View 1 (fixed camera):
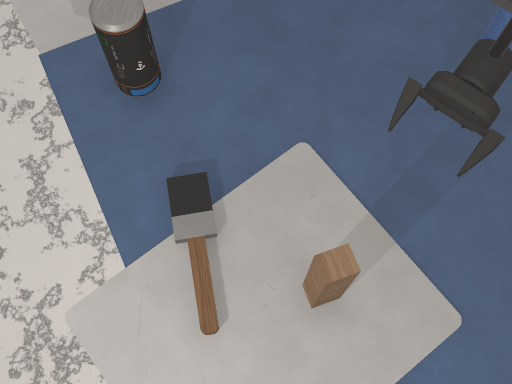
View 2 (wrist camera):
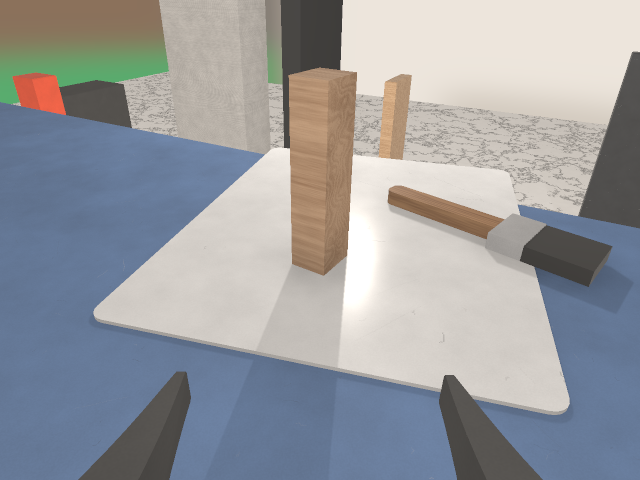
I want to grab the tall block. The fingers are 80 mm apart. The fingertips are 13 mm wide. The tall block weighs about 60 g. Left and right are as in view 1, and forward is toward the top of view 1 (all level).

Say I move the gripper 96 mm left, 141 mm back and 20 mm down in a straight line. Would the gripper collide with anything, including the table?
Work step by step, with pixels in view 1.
Path of the gripper's tip: (424, 151) to (333, 293)
Height above the table: 58 mm to 38 mm
Nothing is in the way.
Answer: No.
